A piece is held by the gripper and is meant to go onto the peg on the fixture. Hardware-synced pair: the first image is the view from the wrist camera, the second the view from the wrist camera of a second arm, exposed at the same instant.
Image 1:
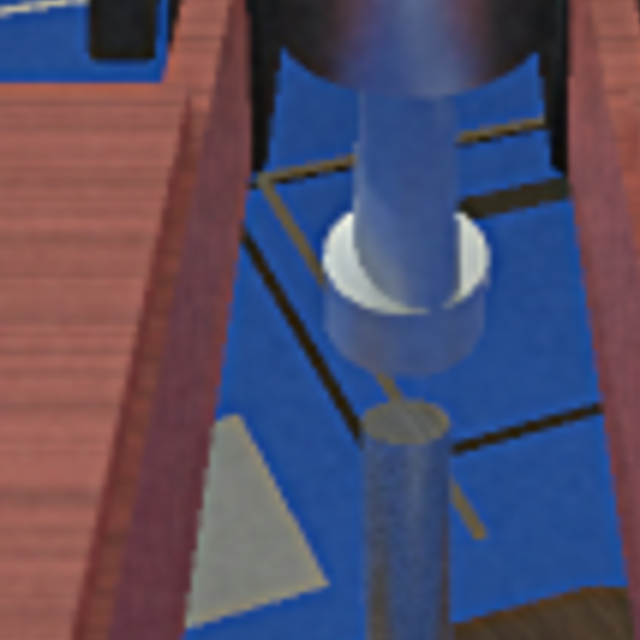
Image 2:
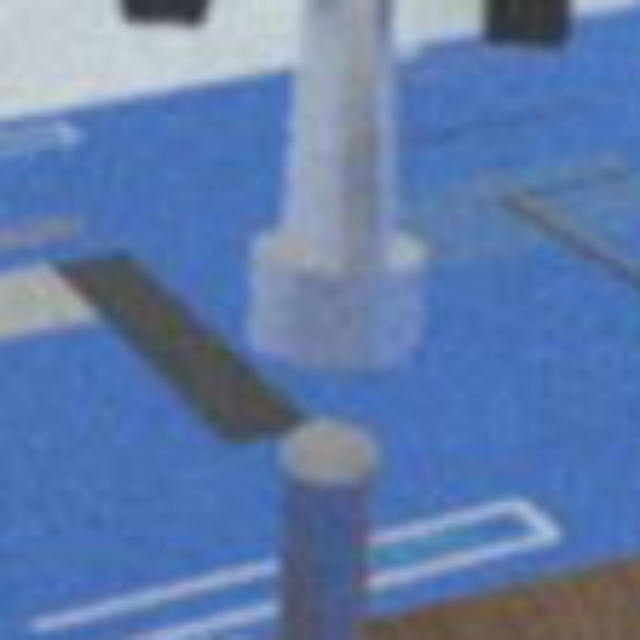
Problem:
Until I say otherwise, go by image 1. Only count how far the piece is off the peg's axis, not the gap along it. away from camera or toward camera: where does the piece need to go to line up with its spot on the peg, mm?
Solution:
away from camera, 1.3 mm

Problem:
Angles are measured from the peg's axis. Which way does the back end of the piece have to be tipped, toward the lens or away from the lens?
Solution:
Away from the lens

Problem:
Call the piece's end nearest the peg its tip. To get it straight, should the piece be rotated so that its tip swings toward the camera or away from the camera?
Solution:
Toward the camera

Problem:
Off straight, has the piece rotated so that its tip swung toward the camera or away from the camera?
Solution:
Away from the camera
